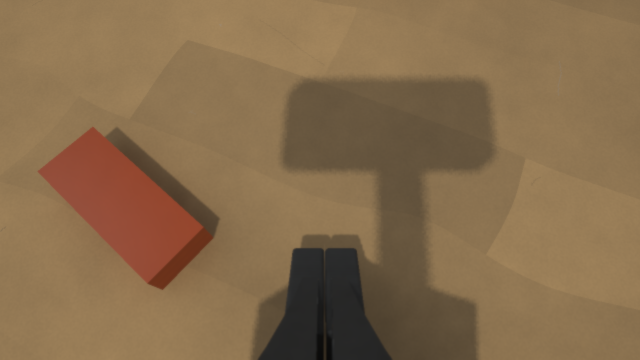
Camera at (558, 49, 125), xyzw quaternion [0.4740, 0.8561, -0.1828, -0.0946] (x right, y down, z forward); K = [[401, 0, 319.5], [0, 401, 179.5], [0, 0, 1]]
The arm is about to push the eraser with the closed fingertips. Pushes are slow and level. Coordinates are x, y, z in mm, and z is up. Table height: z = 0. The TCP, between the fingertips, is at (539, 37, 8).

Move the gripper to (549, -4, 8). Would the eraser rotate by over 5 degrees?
No.

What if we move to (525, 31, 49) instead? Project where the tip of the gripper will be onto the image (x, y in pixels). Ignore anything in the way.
(333, 162)
